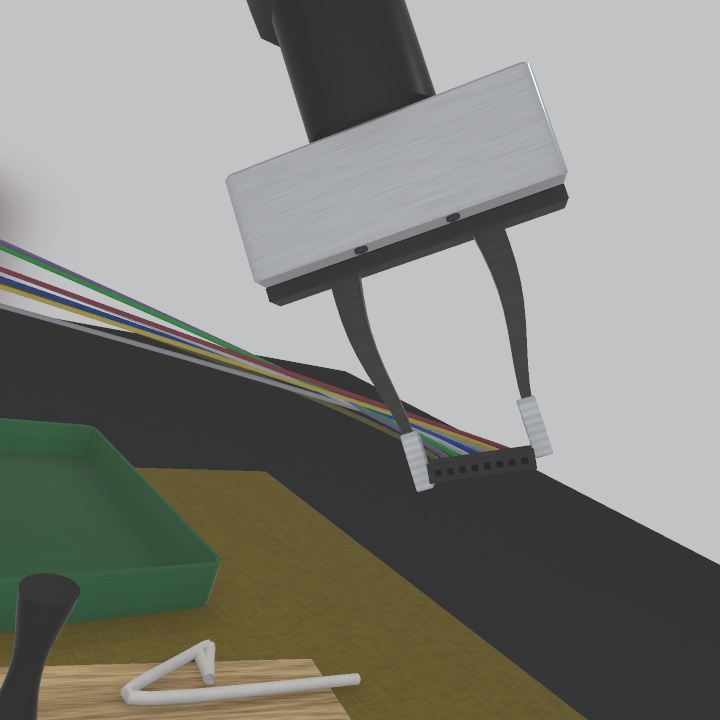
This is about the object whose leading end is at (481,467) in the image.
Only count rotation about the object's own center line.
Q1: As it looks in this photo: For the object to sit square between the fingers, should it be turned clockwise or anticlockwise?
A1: Anticlockwise
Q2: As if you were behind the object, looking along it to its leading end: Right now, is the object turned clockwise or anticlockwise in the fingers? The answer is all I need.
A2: Anticlockwise
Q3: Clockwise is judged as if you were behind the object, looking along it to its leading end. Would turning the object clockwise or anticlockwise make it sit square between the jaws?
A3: Clockwise
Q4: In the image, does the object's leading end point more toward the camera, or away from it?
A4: Toward
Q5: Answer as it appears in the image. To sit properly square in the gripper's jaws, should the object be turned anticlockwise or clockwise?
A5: Anticlockwise
